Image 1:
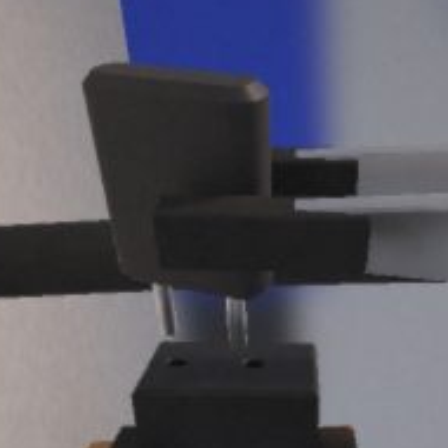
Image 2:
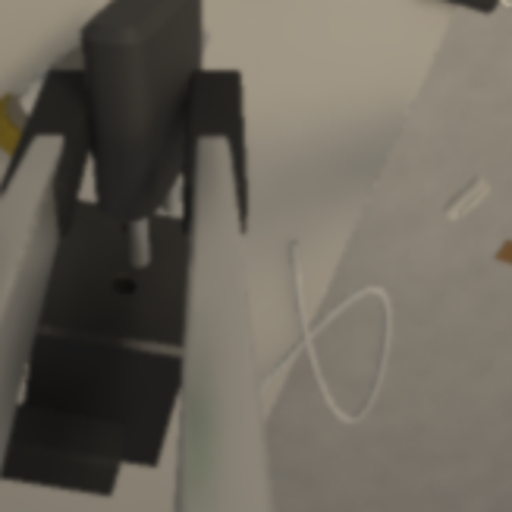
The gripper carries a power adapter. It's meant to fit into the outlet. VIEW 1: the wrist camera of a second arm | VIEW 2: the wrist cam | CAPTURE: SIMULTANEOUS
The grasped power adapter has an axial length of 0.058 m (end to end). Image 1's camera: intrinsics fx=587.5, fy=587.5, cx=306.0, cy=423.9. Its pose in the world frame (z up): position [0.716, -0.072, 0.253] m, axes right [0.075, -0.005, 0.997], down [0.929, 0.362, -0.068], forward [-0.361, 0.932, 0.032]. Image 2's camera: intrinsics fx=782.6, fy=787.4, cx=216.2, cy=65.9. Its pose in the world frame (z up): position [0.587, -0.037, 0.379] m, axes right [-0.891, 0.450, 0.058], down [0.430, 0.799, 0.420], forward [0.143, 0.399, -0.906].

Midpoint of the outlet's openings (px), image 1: [215, 362]
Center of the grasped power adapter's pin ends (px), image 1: [203, 339]
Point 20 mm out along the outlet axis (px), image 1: [210, 282]
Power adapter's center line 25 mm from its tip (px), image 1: [192, 245]
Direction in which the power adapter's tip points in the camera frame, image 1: [-0.02, 0.74, 0.67]
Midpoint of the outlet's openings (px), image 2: [129, 253]
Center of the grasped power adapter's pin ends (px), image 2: [155, 234]
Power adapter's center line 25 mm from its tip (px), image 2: [151, 140]
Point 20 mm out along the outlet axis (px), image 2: [144, 182]
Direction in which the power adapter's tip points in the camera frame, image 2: [0.00, 0.88, 0.47]
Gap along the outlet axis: 4 mm
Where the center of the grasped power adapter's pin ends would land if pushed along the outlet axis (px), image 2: [152, 247]
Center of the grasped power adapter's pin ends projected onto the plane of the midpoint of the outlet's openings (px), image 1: [204, 354]
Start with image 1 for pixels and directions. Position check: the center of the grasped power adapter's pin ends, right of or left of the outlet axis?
Left
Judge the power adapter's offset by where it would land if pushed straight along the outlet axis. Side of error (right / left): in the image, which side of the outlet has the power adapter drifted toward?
Left
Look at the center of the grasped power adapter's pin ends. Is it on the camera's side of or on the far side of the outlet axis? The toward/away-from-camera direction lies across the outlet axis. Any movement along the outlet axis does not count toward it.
Far side
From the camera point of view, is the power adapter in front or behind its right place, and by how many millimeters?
Behind, 6 mm
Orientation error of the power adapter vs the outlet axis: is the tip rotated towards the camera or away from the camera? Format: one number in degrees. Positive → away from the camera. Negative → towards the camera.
12
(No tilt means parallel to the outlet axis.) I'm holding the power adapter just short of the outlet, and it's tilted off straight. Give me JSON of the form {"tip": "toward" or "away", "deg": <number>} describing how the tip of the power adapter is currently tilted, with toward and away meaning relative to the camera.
{"tip": "away", "deg": 12}
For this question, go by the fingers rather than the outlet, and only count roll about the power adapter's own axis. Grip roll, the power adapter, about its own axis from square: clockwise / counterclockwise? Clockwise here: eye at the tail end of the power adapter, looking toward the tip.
Clockwise
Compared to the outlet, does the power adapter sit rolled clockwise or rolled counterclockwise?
Clockwise
